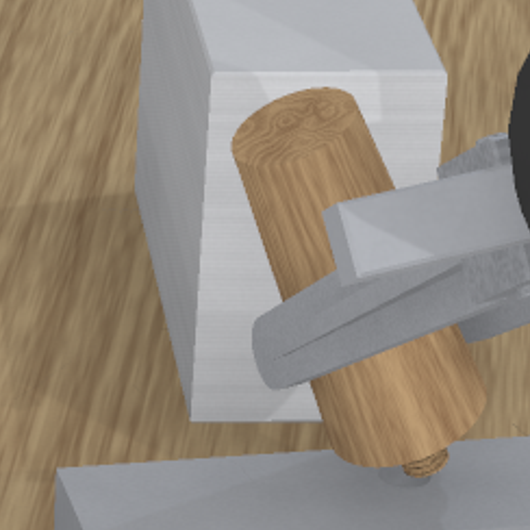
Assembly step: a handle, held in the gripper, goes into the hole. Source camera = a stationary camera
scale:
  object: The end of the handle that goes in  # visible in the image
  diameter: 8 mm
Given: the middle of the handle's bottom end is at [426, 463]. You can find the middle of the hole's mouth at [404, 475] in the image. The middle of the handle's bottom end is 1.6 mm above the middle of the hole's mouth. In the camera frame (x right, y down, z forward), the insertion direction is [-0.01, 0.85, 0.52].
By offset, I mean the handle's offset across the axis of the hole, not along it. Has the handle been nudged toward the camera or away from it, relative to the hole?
Away from it
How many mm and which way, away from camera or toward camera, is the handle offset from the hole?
2.0 mm away from the camera.
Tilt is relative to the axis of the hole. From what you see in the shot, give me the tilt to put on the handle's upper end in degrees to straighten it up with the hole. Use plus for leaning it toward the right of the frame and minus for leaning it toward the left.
22°
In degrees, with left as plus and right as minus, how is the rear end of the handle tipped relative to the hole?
+22°
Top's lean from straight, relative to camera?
11° toward the camera.
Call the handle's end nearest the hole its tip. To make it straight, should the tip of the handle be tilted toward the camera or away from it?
The tip should be tilted 11° toward the camera.
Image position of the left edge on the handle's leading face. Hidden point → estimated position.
[403, 467]
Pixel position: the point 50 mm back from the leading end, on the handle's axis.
[328, 215]
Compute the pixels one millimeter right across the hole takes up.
6.2
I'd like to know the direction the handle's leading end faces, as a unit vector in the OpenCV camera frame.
[0.39, 0.72, 0.57]
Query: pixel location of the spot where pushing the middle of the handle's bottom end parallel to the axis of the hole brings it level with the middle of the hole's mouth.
[425, 471]
